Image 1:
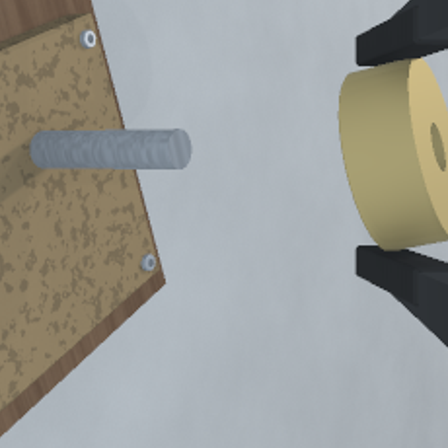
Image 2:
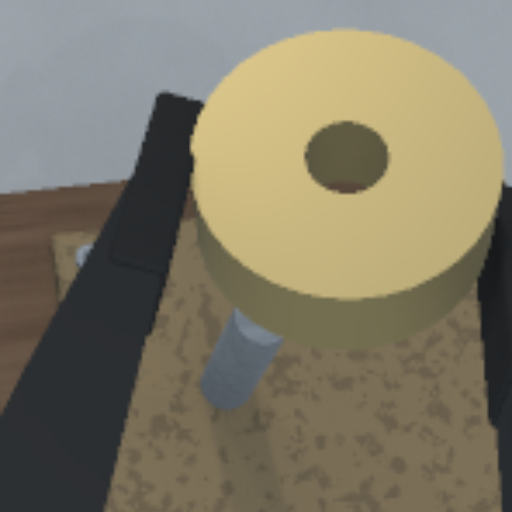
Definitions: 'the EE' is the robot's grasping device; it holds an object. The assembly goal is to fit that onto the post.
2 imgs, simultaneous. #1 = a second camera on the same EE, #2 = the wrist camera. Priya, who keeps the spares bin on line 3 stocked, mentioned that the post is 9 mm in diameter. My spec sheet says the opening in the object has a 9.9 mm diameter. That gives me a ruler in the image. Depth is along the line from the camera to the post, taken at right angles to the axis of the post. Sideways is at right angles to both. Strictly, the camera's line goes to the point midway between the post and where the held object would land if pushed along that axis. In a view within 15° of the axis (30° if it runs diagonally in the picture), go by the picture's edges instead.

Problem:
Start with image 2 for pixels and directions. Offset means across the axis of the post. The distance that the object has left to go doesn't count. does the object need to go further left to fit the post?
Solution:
yes

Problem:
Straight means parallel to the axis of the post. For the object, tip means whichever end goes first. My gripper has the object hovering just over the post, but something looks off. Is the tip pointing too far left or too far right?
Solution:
Too far right.

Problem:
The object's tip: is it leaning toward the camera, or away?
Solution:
toward

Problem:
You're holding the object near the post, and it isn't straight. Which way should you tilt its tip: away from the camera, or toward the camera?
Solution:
away

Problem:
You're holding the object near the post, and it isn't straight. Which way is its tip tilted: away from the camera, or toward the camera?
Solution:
toward
